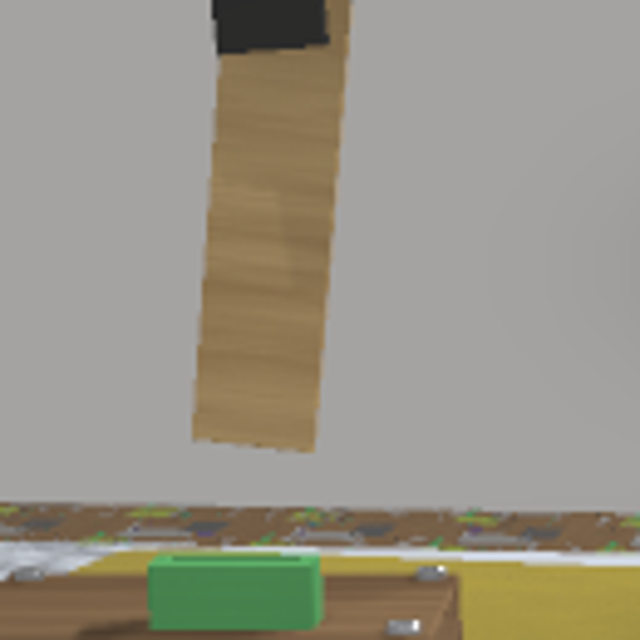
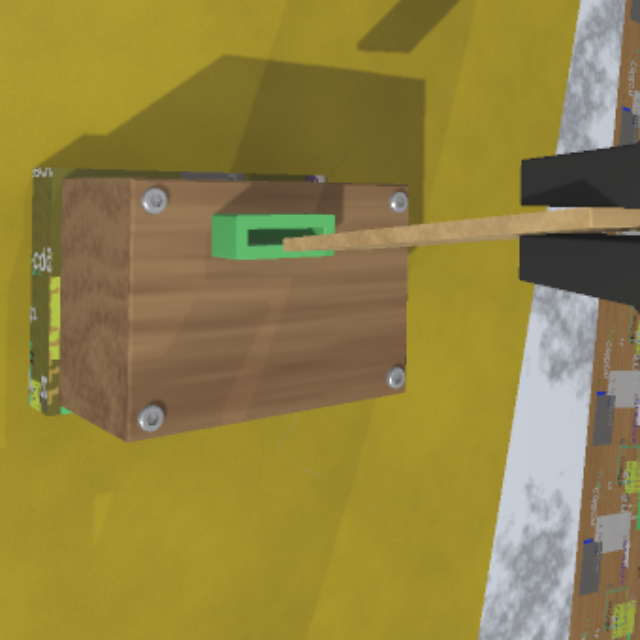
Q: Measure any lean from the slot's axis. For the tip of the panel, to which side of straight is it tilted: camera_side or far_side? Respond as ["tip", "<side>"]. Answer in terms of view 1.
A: ["tip", "far_side"]
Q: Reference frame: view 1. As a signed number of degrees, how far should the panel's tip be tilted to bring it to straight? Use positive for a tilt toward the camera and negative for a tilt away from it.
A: +7°
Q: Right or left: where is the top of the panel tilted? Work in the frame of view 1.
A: right
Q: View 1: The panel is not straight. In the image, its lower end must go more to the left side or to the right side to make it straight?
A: right
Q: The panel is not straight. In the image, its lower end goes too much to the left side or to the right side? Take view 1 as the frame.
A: left
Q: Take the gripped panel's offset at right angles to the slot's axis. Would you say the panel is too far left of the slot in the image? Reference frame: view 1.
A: No
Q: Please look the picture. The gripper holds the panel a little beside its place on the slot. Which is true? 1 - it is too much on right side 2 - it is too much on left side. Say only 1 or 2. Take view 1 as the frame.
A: 1
